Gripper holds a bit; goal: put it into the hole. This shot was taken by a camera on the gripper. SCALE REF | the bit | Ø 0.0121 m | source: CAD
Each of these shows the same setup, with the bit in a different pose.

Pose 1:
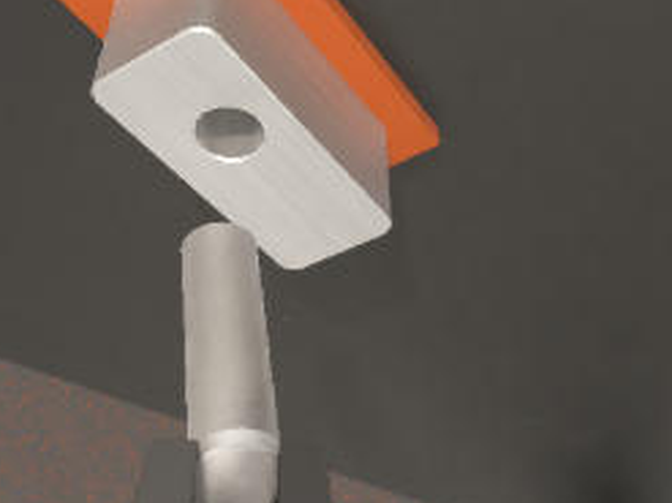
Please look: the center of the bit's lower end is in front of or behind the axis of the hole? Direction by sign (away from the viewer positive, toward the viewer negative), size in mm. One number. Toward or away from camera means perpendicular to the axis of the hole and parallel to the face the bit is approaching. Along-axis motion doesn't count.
1.6
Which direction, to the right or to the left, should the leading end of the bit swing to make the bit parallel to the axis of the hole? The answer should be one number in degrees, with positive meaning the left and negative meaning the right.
-7.6
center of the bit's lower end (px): [218, 243]

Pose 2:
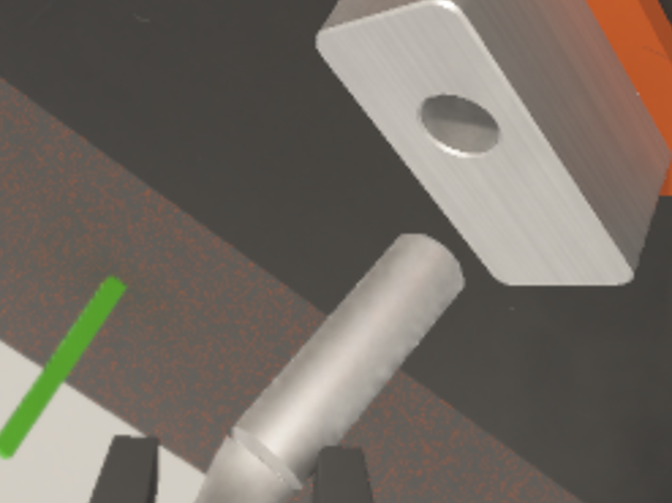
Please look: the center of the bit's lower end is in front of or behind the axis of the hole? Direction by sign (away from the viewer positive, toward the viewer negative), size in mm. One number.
10.7
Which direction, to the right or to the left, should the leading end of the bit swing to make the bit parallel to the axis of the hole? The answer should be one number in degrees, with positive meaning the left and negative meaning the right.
13.2
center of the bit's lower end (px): [434, 257]

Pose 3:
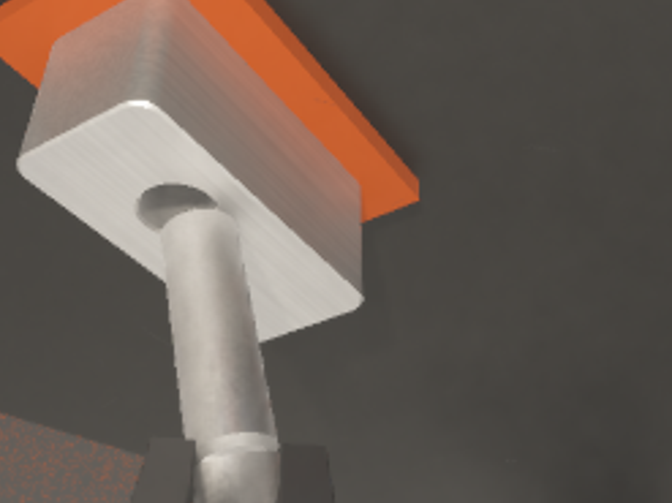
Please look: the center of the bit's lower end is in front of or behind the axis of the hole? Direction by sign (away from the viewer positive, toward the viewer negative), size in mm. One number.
1.8
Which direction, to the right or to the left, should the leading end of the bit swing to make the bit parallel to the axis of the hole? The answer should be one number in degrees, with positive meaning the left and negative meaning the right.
-12.3
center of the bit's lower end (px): [198, 227]

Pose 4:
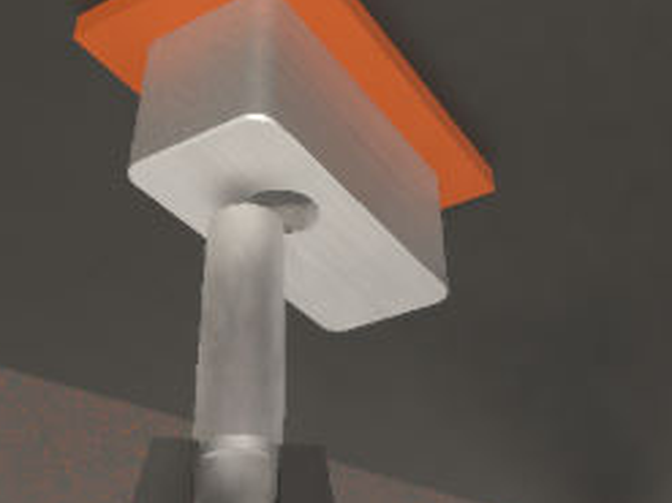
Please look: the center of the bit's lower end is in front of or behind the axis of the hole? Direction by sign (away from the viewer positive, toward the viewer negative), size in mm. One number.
-0.3
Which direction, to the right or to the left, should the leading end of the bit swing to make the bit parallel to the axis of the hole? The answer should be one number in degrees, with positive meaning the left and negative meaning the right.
-1.5
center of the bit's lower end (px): [246, 221]

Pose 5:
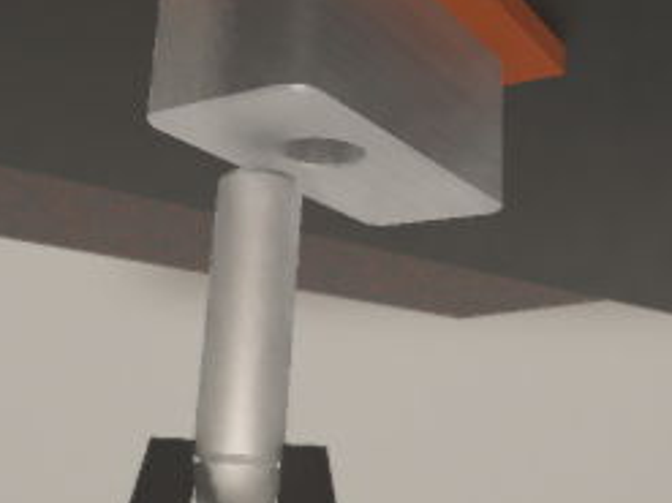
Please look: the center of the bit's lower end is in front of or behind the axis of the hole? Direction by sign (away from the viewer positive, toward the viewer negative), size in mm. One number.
3.6
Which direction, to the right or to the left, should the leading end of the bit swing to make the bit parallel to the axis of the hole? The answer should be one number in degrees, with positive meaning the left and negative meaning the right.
0.5
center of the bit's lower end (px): [261, 177]

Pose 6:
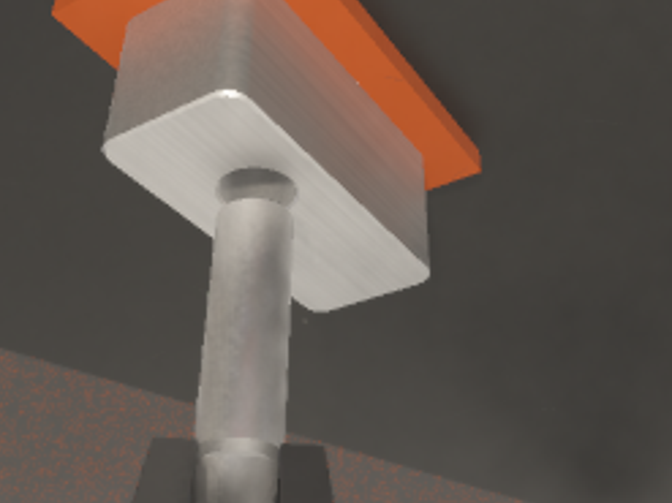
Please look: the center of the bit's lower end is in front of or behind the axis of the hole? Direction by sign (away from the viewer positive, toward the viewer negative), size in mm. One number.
0.0
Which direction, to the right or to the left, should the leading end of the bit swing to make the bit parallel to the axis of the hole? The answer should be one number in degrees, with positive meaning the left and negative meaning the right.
0.0
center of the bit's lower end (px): [255, 214]
